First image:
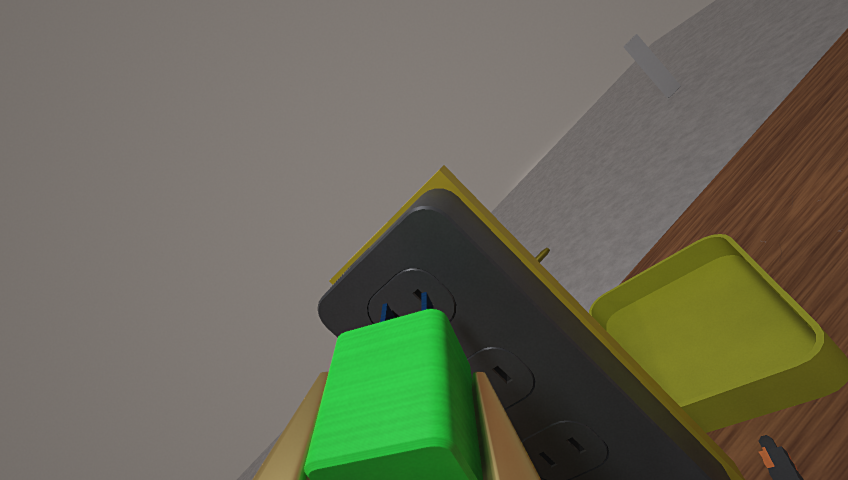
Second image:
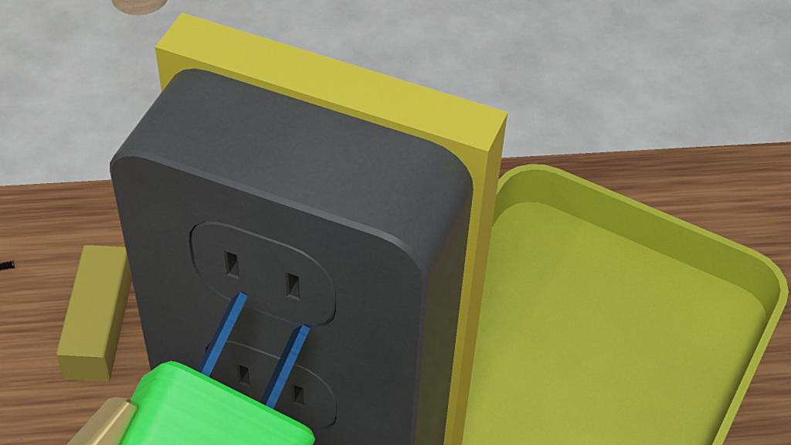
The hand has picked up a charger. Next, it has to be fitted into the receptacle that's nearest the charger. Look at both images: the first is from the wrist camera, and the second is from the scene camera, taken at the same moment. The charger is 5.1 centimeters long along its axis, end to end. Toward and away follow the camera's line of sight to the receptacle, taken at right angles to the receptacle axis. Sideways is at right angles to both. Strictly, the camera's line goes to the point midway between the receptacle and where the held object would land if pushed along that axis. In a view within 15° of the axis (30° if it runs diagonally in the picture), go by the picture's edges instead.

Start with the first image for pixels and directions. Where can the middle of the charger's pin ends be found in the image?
(408, 304)

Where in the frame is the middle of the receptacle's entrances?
(410, 309)

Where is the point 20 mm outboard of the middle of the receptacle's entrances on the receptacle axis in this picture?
(394, 346)

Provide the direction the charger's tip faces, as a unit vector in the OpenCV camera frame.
[0.00, -0.54, 0.84]

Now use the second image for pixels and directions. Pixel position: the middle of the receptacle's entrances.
(262, 275)

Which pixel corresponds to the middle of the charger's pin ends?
(271, 311)

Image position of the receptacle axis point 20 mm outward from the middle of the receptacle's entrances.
(213, 357)

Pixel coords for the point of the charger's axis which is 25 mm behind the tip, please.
(212, 437)

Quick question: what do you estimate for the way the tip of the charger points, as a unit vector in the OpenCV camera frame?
[0.38, -0.85, 0.36]

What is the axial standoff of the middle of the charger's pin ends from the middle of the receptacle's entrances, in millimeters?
9.3 mm

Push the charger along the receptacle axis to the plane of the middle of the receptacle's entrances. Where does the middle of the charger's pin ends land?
(293, 273)

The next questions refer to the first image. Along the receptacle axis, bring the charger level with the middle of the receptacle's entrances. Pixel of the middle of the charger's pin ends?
(415, 289)

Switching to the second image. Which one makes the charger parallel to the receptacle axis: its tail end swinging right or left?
Left

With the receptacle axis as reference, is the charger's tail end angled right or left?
Right

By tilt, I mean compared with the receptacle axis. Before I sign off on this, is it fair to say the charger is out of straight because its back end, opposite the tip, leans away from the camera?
Yes

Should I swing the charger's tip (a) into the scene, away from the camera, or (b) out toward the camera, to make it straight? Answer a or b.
a

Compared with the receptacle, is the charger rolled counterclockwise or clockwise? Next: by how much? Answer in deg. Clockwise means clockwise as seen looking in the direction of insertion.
Clockwise, 27 degrees

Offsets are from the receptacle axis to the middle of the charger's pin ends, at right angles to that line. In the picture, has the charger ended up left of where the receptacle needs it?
No

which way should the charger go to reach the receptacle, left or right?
left

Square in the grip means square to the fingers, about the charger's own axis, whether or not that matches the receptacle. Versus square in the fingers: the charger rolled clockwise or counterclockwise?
Counterclockwise

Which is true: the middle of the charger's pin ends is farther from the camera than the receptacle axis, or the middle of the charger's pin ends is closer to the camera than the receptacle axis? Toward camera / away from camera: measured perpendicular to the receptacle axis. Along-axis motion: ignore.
Closer

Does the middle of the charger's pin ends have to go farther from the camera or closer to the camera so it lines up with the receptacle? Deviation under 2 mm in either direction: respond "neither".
Farther
